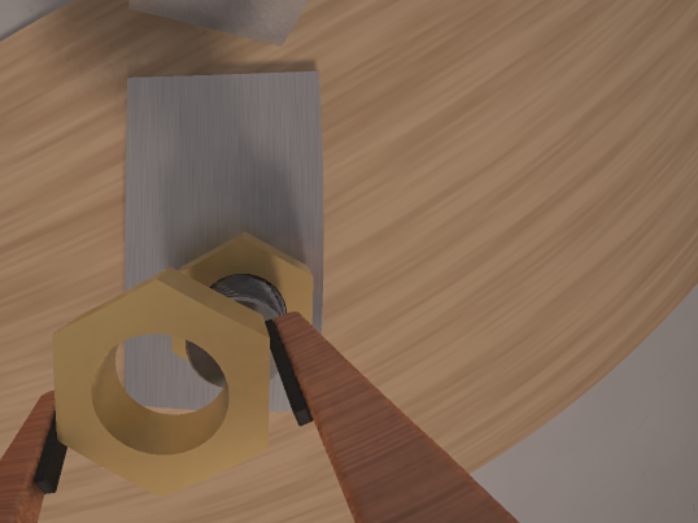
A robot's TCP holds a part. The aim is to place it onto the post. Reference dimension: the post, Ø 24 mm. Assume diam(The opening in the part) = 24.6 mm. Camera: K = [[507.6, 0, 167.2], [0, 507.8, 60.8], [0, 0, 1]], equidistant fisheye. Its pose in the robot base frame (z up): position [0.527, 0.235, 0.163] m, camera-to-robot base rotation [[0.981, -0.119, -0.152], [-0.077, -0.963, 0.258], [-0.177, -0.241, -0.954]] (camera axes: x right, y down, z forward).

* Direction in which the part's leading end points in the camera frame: [0.12, 0.28, 0.95]
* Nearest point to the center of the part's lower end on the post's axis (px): (235, 354)
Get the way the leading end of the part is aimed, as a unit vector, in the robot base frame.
[-0.06, -0.04, -1.00]
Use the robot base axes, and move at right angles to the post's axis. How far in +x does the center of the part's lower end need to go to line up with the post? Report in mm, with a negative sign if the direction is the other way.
13.7
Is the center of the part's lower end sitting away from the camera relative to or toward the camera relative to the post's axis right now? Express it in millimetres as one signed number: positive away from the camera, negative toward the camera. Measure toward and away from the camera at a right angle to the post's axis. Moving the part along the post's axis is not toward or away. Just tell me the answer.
6.7
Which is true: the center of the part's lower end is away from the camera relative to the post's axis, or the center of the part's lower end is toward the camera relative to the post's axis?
Away
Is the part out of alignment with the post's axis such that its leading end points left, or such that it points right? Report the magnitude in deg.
Left, 3 degrees
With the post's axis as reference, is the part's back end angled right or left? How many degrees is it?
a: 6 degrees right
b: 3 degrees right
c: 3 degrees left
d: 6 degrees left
b
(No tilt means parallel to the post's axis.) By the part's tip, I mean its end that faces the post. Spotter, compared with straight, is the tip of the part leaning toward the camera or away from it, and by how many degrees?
Away from the camera, 3°
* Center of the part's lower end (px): (171, 364)
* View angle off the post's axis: 18 degrees
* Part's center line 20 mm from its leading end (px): (159, 396)
